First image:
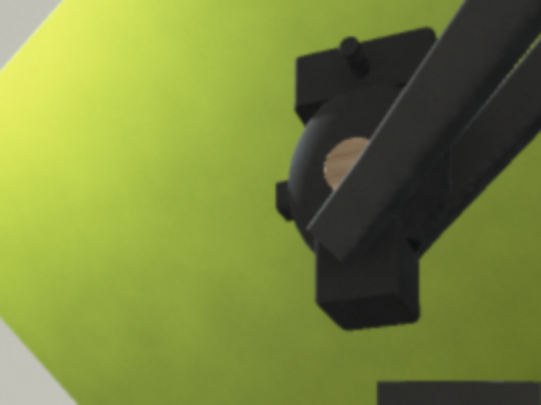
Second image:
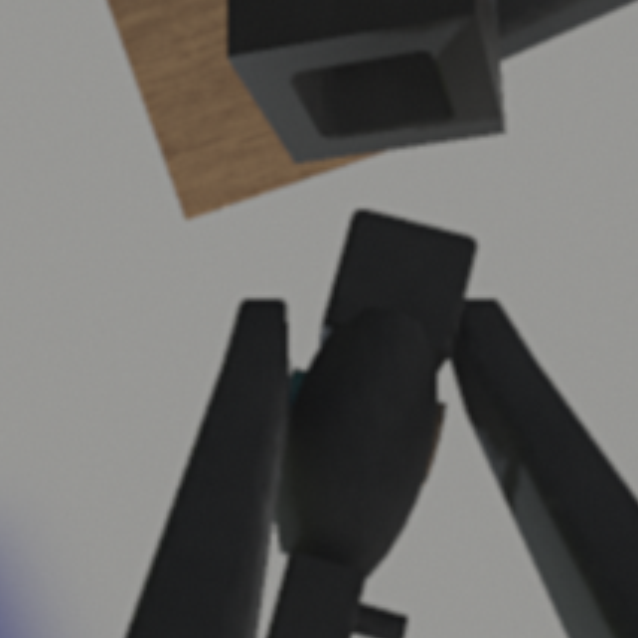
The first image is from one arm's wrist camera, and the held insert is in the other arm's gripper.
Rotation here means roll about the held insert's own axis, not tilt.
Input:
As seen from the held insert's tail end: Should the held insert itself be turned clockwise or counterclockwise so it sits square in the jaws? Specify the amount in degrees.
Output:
1° clockwise
